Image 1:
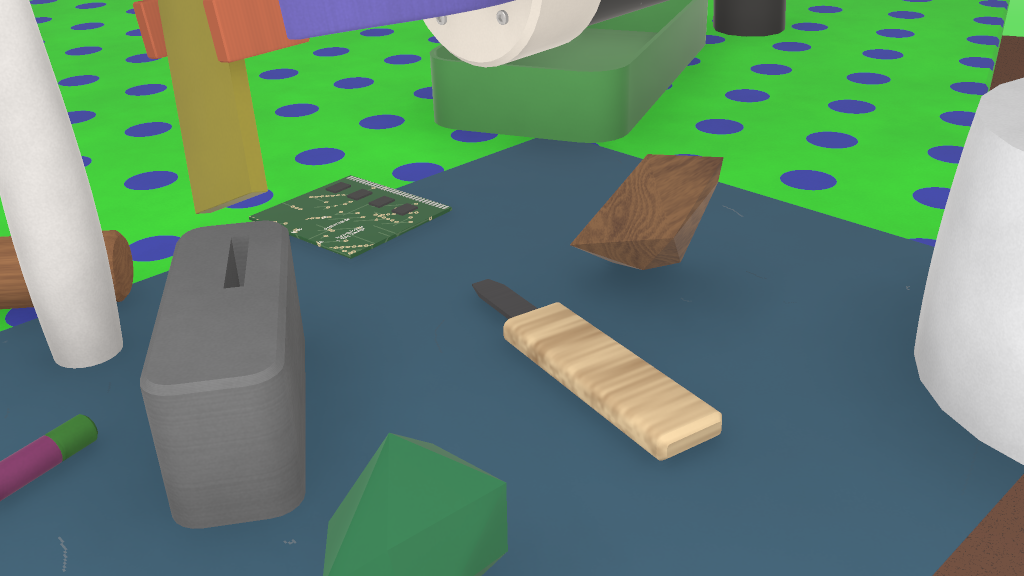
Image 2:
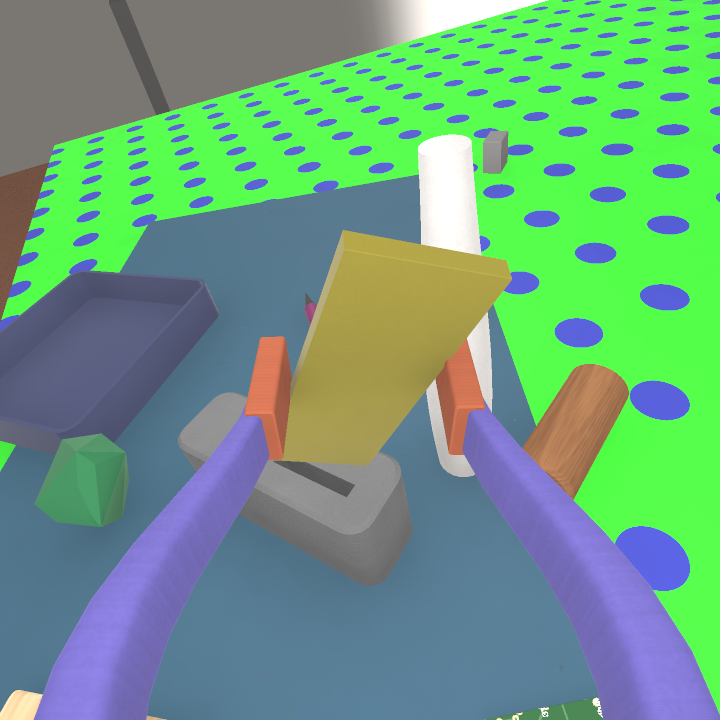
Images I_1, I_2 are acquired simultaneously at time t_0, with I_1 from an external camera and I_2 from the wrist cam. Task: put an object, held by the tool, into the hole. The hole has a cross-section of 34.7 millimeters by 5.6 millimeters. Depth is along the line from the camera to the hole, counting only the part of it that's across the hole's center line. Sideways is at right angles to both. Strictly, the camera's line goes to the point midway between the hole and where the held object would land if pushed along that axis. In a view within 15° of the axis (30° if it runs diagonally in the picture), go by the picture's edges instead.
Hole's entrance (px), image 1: (237, 260)
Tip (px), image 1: (230, 203)
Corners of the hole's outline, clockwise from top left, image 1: (231, 237), (249, 235), (243, 286), (223, 288)
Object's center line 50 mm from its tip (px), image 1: (200, 36)
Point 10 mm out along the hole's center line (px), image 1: (231, 229)
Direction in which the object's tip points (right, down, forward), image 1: [0.18, 0.98, 0.00]
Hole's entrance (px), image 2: (312, 472)
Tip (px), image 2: (319, 455)
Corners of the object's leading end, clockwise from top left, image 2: (269, 445), (366, 451), (367, 465), (268, 460)
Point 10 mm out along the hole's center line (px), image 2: (305, 456)
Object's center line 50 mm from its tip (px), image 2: (360, 381)
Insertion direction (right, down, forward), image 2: [0.17, 0.72, 0.67]
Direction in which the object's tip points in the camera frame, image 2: [-0.28, 0.54, 0.79]
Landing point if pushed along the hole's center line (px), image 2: (328, 480)
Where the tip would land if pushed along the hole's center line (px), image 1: (238, 249)

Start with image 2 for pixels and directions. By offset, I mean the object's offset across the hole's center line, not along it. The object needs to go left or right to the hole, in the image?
Left

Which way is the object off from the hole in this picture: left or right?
right

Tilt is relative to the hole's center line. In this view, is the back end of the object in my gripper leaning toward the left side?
No

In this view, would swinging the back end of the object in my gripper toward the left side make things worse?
No

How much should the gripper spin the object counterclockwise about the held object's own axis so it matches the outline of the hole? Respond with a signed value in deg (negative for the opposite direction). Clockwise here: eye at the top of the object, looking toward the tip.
-37

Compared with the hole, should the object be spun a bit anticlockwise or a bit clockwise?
clockwise

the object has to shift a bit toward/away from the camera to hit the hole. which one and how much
away, 6.1 mm

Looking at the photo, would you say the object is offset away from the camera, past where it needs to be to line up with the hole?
No

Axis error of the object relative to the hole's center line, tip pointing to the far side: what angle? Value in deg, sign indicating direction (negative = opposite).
22

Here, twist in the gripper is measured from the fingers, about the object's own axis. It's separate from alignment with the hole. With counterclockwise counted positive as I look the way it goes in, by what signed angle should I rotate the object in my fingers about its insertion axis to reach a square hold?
-2°

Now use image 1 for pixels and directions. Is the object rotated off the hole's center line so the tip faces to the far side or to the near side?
Near side

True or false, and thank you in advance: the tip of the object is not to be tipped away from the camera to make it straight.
False
